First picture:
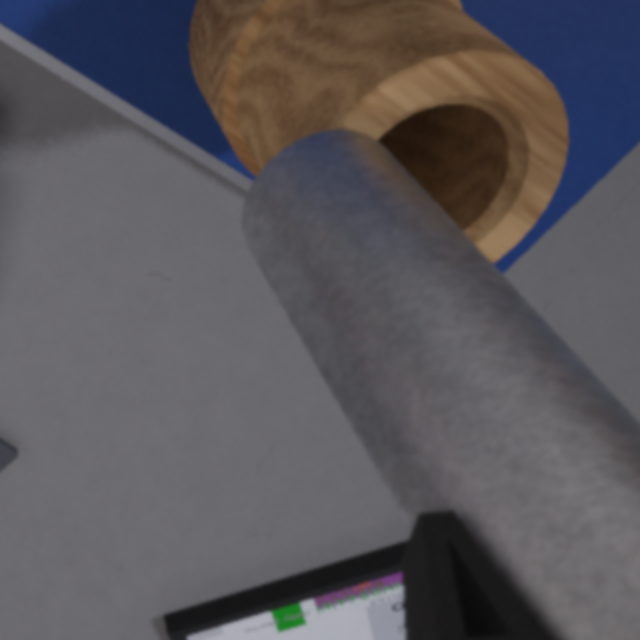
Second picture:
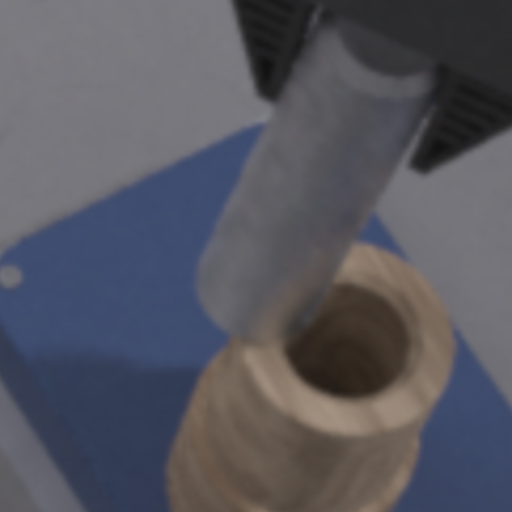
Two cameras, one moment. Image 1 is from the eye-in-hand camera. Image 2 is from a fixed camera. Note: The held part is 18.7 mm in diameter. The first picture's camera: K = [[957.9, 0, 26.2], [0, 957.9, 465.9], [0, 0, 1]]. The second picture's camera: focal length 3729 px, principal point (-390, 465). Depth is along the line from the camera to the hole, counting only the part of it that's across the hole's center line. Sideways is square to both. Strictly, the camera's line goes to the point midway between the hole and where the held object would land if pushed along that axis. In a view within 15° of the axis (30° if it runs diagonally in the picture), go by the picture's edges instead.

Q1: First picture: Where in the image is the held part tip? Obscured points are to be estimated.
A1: (313, 198)
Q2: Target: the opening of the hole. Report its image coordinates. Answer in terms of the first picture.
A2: (434, 187)
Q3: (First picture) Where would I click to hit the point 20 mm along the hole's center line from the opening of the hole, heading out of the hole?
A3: (508, 274)
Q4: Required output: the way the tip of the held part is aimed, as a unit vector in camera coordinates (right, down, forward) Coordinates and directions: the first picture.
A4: [-0.12, -0.67, 0.73]
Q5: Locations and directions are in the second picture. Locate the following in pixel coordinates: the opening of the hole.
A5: (347, 336)
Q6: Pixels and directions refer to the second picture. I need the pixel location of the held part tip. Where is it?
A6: (255, 289)
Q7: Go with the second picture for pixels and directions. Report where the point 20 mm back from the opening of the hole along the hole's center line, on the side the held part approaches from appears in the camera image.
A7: (375, 277)
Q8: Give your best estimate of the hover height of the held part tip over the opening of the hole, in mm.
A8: 0.9
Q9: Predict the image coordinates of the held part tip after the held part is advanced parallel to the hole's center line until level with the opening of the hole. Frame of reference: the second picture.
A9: (254, 292)
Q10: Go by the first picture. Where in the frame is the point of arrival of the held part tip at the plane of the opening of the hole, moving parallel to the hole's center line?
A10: (311, 195)
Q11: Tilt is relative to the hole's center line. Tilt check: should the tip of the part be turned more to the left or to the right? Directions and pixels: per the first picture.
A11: right
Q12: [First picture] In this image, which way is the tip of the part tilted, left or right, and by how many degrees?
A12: Left, 1.7 degrees
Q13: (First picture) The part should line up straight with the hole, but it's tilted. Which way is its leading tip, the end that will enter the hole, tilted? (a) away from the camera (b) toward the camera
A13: b
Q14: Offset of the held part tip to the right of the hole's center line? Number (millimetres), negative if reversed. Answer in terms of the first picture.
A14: -11.3
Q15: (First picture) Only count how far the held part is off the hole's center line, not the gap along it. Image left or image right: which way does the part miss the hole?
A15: Image left
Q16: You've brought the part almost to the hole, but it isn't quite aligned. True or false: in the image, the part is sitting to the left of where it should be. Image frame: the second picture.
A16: True
